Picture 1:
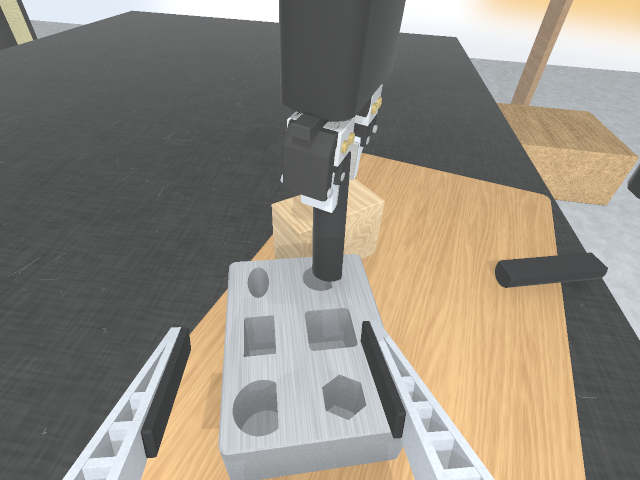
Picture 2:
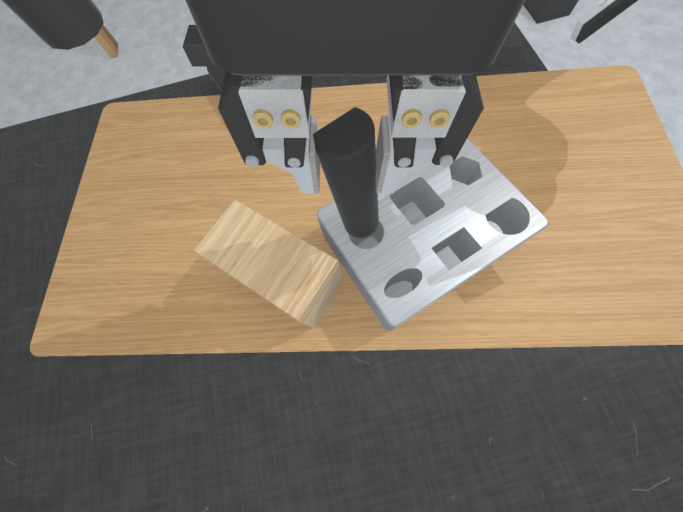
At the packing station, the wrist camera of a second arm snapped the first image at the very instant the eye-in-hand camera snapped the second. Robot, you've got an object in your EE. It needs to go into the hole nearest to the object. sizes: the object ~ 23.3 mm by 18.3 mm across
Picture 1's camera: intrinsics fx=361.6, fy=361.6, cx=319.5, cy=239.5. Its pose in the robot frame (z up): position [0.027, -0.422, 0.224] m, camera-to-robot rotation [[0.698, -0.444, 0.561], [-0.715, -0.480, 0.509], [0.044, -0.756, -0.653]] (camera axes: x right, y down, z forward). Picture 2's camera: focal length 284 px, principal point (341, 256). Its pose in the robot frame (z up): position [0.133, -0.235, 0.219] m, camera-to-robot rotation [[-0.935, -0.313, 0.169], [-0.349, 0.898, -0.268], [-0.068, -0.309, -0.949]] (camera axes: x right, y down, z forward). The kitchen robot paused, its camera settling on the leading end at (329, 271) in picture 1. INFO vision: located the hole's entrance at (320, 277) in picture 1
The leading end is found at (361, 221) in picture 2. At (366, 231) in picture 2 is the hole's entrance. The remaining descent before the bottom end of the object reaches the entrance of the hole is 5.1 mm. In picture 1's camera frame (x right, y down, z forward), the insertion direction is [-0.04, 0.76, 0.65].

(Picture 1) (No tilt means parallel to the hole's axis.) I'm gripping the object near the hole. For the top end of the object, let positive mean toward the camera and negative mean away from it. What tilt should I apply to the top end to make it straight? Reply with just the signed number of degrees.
5.2
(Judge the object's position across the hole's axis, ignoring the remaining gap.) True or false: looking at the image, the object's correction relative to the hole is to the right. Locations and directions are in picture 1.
False
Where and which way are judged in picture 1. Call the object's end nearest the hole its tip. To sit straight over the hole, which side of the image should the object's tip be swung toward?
Left
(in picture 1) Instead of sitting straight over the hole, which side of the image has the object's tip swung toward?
Right
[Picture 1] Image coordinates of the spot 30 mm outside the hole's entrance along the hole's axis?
(322, 244)
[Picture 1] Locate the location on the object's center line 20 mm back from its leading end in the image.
(330, 247)
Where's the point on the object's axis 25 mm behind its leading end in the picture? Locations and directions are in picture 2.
(357, 205)
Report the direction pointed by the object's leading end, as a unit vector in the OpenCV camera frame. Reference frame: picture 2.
[0.14, 0.25, 0.96]
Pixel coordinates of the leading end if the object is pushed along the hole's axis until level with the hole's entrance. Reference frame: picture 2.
(361, 224)
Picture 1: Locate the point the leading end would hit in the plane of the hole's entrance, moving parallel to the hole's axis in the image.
(328, 276)
